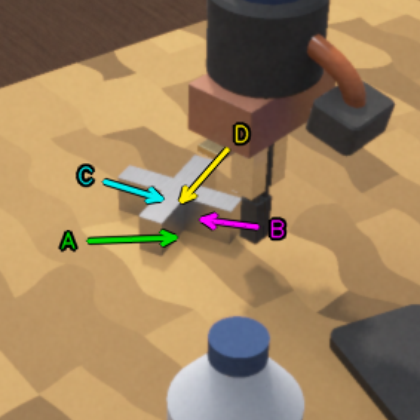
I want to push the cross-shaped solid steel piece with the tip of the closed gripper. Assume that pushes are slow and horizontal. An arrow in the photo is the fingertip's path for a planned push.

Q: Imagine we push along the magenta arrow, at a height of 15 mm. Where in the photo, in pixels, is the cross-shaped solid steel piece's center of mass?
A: (178, 204)

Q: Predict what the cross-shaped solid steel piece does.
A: It slides, and turns clockwise by about 15° (seen from above).
